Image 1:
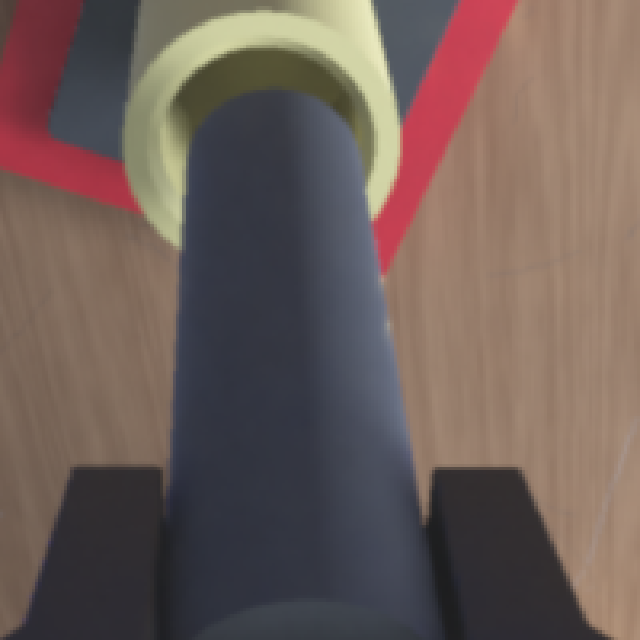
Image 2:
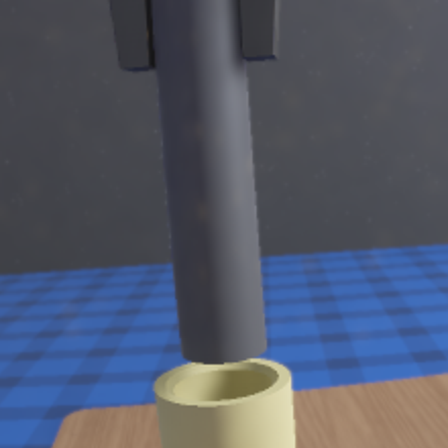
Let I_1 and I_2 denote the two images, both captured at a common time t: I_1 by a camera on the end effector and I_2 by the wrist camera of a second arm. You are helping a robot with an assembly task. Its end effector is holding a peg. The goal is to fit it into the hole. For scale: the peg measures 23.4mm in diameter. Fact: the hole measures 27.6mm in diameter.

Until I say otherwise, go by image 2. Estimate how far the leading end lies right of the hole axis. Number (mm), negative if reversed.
1.3
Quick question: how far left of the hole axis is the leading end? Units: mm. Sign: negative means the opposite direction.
-1.3
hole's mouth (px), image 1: (261, 150)
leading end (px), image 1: (273, 174)
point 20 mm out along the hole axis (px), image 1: (265, 216)
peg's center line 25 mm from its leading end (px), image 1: (278, 264)
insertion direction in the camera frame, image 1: [-0.02, -0.62, 0.79]
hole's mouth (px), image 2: (222, 379)
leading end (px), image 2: (224, 350)
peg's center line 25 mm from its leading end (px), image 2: (216, 260)
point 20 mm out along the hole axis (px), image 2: (215, 309)
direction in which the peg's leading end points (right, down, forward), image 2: [0.07, 0.98, 0.19]
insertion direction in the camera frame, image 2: [0.06, 0.98, 0.20]
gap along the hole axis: 8.4 mm
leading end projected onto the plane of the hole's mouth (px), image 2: (226, 379)
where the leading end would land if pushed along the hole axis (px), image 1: (271, 147)
